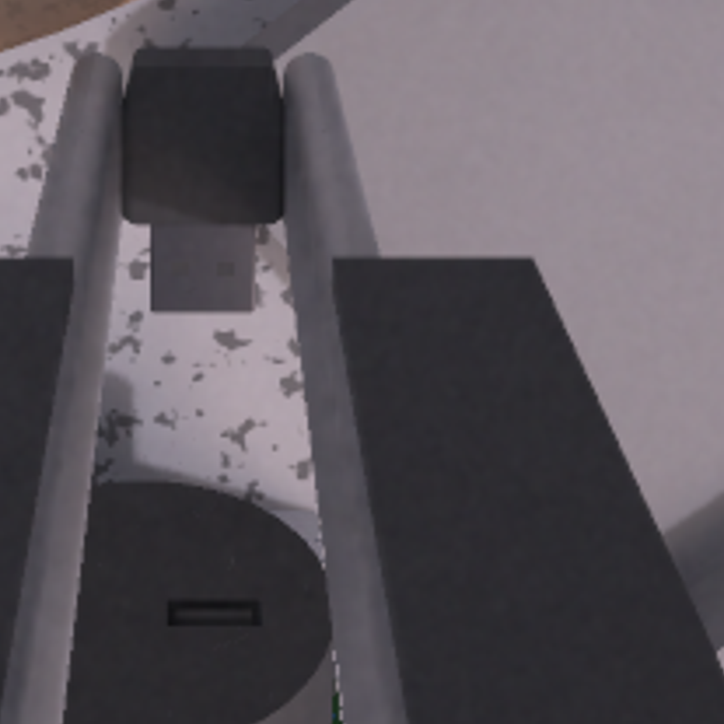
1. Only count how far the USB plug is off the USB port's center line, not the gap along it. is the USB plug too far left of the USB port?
yes

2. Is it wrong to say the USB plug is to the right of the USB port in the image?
Yes

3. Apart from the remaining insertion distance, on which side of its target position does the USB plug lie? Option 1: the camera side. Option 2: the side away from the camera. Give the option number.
1

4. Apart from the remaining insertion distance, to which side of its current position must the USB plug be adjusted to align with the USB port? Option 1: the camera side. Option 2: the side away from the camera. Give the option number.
2
